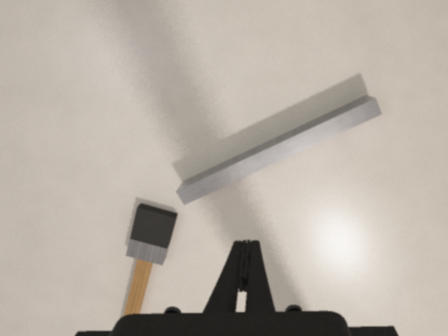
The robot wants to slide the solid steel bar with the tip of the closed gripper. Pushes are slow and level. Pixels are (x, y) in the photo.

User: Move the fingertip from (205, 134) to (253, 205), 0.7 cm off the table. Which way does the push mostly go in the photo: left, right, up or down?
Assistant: down

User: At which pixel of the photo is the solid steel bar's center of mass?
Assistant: (275, 150)

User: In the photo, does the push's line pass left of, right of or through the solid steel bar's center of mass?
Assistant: Left of it

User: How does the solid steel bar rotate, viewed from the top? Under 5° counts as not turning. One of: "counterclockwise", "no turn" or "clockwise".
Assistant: counterclockwise
